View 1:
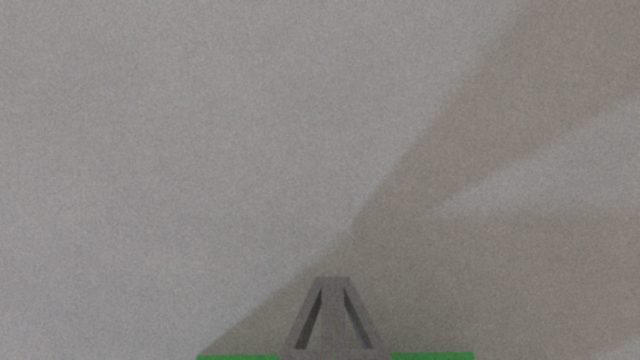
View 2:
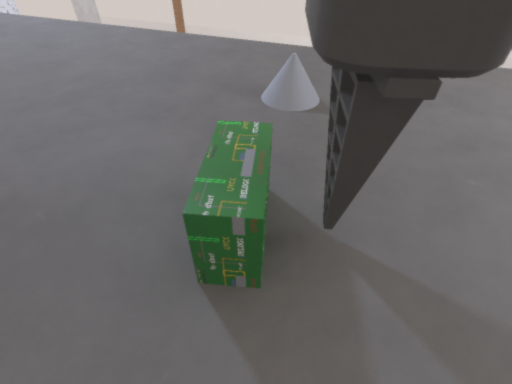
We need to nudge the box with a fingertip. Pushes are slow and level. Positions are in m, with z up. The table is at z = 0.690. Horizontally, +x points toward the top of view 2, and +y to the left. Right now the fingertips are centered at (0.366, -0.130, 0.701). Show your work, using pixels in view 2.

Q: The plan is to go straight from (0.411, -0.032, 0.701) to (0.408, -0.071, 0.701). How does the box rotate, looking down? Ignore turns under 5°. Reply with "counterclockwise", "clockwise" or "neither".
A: Center of mass: (238, 197)
Path: (194, 181) to (243, 184)
Looking along the push, its line passes 0.036 m left of the center of mass.
Pushing on the left turns it clockwise.
Answer: clockwise
